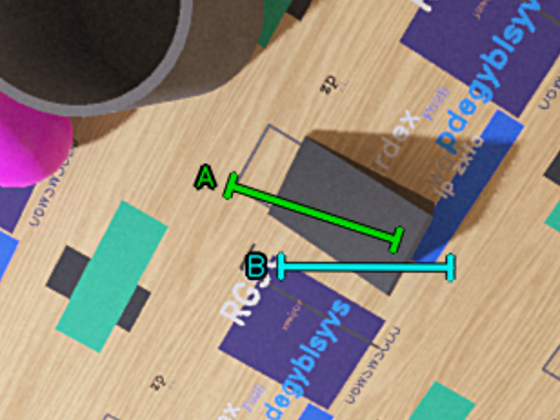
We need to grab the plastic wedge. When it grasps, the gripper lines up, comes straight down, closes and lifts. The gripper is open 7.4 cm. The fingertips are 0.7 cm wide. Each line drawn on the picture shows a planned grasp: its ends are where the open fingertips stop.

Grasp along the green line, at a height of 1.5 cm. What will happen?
A finger hits the plastic wedge on the way in.
